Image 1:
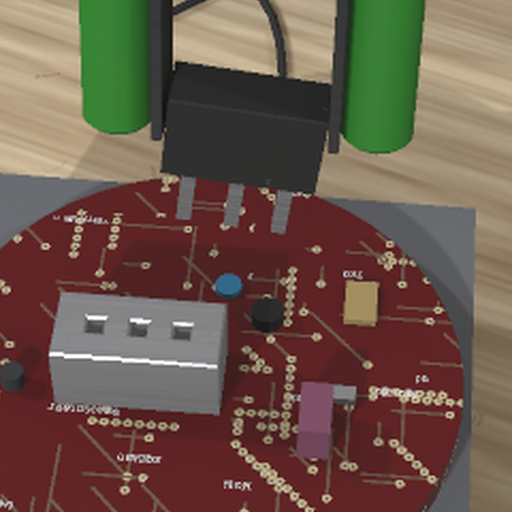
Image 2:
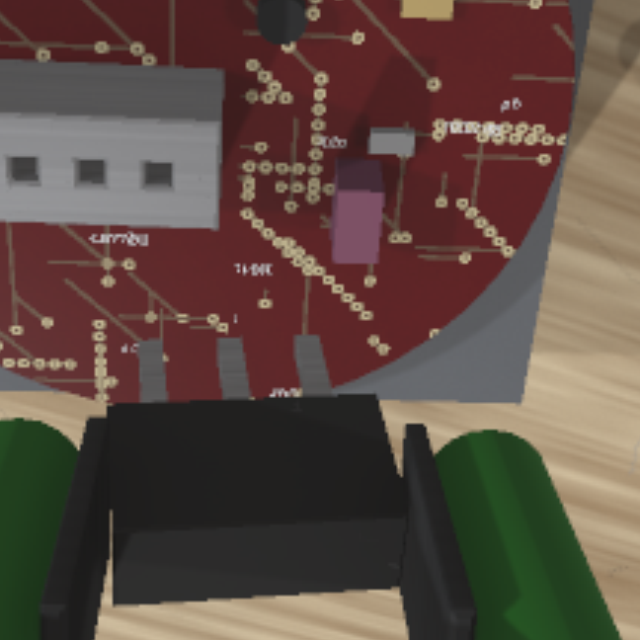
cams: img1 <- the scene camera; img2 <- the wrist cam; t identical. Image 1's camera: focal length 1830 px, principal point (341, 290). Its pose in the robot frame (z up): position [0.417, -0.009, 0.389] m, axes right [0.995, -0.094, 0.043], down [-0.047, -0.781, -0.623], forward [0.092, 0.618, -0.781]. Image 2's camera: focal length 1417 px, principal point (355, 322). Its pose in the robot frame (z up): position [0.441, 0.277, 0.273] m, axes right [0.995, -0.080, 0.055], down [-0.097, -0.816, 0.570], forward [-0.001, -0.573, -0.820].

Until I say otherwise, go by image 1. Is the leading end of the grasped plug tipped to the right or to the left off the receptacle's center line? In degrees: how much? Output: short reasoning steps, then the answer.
Leading end at (231, 220)
30 mm back along its center line: (250, 97)
If it were straight, that would be at (230, 94)
The difference has a component of 20.4 px to the right
At about 6.43 px/mm, that's 20.4 / 6.43 = 3.2 mm
Its rear end leans asin(3.2 / 30) = 6° that way, so its leading end points to the left
Answer: left, 6°
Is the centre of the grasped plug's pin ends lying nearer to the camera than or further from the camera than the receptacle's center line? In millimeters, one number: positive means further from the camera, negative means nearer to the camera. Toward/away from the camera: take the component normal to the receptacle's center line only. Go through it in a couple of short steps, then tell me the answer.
Image 1: leading end at (231, 220), receptacle at (138, 328)
Image 2: leading end at (229, 346), receptacle at (91, 173)
Let g be the gap along the axis, d the offset away from image 1's camera, and s the offset to the right in image 1
s ≈ 16.9 mm
In image 1 it looks 16.9 mm out along the axis: 0.61 g + 0.79 d - 0.03 s = 16.9
In image 2 it looks 14.4 mm out along the axis: 0.49 g - 0.82 d - 0.3 s = 14.4
Solving: g = 33.4 mm, d = -3.8 mm
Answer: -3.8
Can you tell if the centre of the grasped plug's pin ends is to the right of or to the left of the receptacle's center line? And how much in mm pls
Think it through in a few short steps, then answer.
Leading end at (231, 220), receptacle at (138, 328)
Gap along the axis ≈ 33.3 mm
Pushed straight in, it lands at (231, 340)
Its miss has a component of 92.6 px to the right
Scale that way ≈ 5.49 px/mm
Offset = 92.6 / 5.49 = 16.9 mm
Answer: right, 16.9 mm
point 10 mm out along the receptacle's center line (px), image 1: (136, 294)
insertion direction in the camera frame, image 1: [-0.04, 0.62, 0.78]
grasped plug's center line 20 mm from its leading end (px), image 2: (248, 474)
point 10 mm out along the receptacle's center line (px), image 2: (82, 215)
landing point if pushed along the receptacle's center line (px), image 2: (234, 187)
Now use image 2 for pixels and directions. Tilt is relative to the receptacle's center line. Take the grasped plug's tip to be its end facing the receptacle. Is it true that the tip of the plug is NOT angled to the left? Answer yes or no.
no
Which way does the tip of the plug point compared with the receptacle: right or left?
Left
